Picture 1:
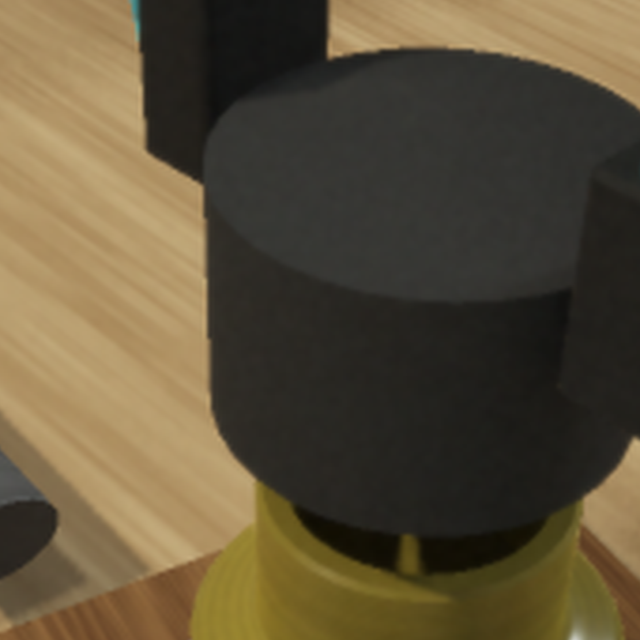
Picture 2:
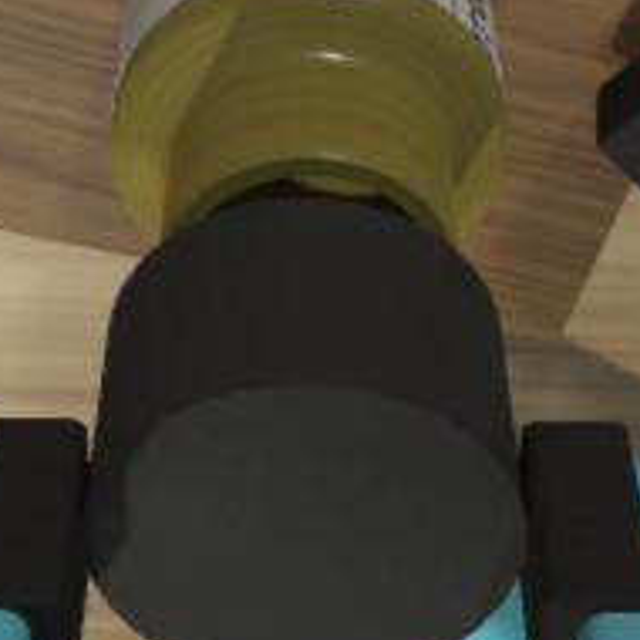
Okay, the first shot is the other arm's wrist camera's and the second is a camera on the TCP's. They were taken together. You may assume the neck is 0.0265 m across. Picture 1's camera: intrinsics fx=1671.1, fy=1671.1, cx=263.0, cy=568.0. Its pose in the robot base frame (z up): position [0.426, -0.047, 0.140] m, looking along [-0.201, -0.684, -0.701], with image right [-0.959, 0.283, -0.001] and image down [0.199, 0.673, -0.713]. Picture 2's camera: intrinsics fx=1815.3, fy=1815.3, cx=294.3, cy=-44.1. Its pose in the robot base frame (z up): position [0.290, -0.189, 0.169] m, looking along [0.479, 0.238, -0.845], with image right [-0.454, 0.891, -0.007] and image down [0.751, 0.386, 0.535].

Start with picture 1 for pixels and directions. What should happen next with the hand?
It's lined up and straight, so slide it straight on.
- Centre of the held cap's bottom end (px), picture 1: (422, 393)
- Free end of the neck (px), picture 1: (419, 480)
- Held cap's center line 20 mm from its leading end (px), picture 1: (440, 163)
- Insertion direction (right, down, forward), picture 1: [0.00, 0.71, 0.70]
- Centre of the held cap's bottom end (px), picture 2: (304, 347)
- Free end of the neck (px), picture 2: (308, 273)
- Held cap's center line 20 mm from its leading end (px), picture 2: (304, 543)
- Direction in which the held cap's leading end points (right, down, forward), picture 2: [0.01, -0.54, 0.84]
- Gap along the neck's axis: 9 mm
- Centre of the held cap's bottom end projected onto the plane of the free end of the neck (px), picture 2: (304, 274)
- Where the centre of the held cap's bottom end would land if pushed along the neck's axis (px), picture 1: (414, 479)
